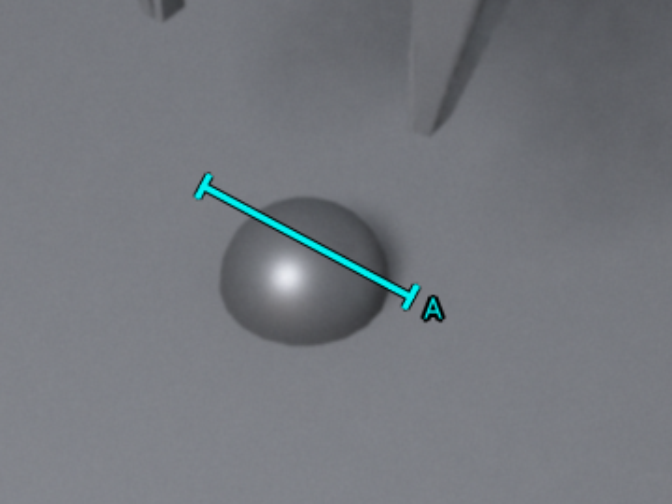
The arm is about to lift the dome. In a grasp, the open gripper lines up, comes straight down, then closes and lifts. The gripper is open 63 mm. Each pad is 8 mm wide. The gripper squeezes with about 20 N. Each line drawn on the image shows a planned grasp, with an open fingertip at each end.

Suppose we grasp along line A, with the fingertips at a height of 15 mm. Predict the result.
It slips out of the fingers as they lift.
